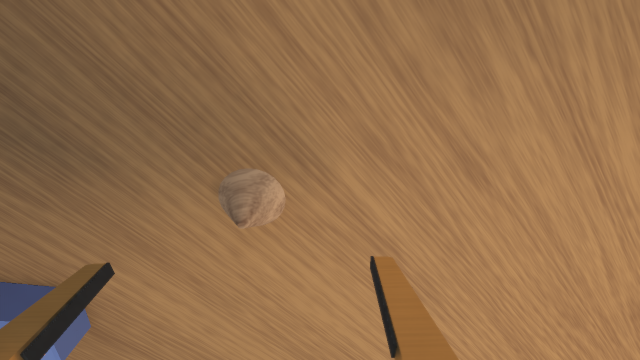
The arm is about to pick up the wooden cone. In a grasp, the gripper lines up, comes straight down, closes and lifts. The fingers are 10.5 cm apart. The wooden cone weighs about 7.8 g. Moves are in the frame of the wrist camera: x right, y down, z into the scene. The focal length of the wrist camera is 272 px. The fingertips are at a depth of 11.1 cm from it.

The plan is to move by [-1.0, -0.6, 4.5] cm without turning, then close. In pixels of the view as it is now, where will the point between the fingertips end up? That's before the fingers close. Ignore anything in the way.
[247, 230]

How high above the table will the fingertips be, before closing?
1.7 cm

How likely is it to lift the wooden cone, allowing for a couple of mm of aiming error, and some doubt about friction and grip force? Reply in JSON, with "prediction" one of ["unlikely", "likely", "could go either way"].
{"prediction": "unlikely"}
